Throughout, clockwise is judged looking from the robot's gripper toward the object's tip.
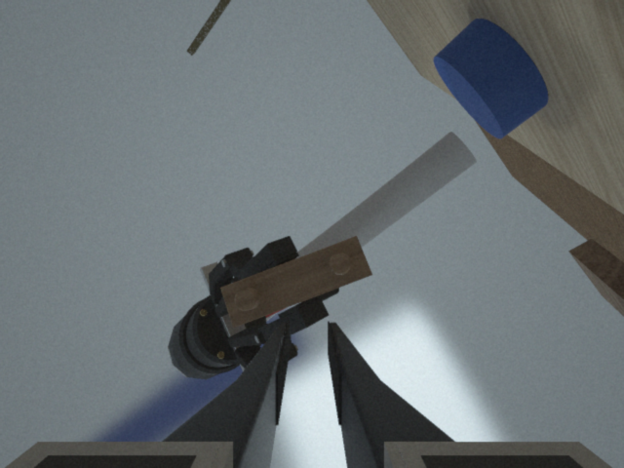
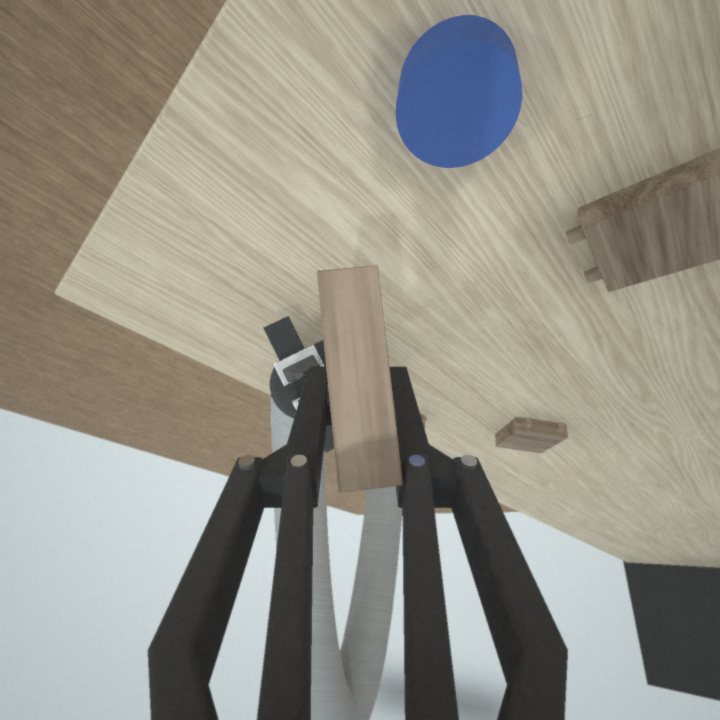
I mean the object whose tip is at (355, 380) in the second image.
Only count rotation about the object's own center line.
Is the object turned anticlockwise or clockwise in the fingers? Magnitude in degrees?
6° anticlockwise
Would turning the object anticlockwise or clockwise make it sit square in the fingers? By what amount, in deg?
6° clockwise
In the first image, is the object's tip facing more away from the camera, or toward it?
toward
